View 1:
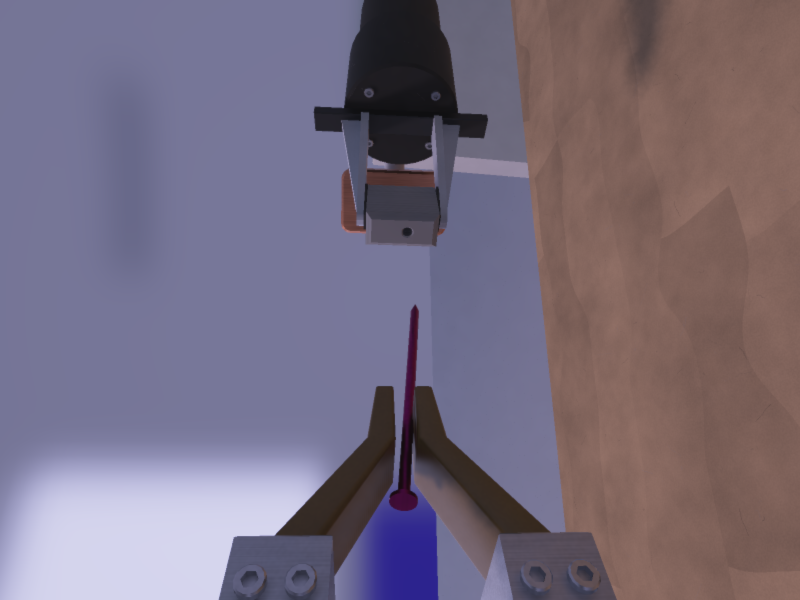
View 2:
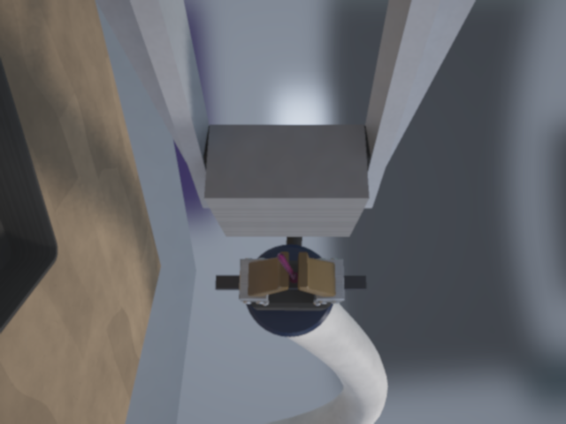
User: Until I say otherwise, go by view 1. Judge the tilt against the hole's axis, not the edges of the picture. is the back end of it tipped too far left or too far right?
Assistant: left
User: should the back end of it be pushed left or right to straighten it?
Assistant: right
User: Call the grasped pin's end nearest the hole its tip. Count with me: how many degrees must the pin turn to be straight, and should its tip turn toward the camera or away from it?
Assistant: 4 degrees, toward the camera.
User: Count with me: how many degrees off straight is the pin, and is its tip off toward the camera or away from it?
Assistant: 4 degrees, away from the camera.
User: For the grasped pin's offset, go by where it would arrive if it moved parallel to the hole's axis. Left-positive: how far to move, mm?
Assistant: 1.2 mm
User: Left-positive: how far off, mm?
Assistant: -1.2 mm
